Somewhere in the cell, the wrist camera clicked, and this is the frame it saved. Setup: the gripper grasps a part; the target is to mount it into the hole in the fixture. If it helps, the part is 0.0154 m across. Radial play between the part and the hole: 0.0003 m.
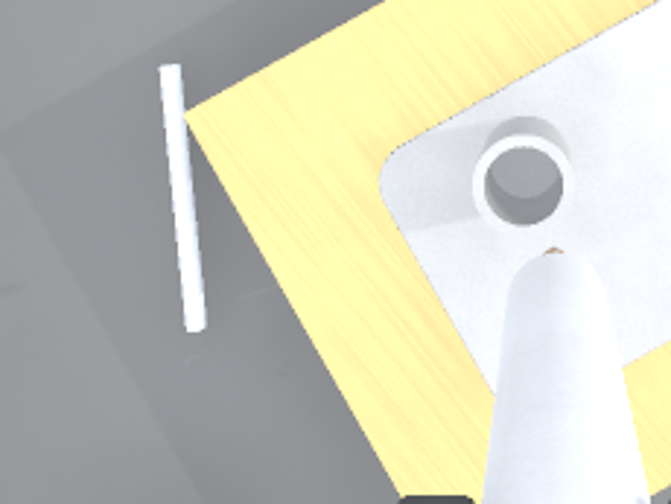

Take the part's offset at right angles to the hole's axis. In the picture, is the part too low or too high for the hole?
It's too low in the picture.

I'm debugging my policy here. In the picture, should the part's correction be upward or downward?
Upward

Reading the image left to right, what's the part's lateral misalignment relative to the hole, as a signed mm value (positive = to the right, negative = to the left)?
+6 mm

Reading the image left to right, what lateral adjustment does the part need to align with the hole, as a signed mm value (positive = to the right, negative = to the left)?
-6 mm

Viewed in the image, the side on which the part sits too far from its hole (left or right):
Right
